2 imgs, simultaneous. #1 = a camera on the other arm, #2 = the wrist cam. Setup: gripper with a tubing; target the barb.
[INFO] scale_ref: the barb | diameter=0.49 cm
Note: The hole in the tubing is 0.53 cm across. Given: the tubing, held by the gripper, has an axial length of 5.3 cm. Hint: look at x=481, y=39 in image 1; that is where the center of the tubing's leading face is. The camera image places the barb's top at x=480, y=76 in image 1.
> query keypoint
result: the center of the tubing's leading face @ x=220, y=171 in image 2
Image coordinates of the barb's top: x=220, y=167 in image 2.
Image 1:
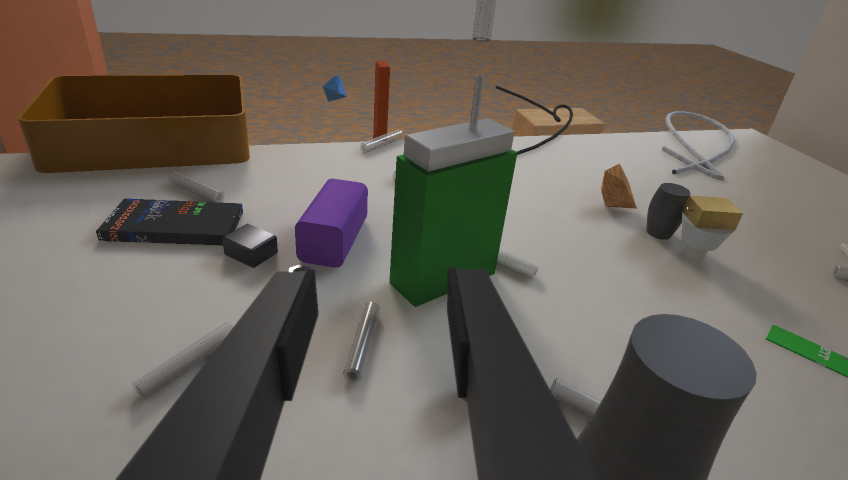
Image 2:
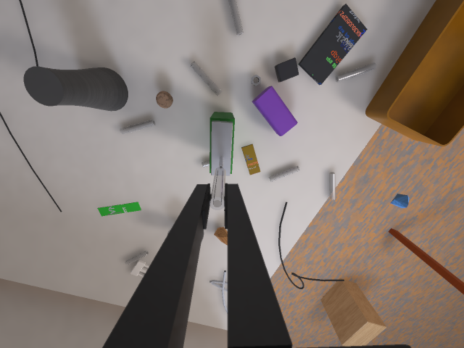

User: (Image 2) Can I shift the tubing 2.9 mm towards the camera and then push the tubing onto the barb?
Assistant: Not yet. That move goes the wrong way. Shift the tubing 2.9 mm away from the camera. Then guide it straight on.
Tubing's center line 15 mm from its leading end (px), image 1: x=485, y=7
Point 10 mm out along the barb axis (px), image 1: x=482, y=57
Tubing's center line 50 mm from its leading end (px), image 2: x=217, y=201
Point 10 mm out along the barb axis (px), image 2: x=220, y=171
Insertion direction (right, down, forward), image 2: [-0.04, -0.38, 0.92]
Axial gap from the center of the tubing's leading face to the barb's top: 19.2 mm
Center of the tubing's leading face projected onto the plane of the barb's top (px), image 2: x=220, y=164
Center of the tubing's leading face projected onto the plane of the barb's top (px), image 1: x=476, y=77

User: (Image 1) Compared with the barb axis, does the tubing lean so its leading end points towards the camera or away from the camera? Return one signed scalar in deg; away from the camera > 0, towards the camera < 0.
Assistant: 0
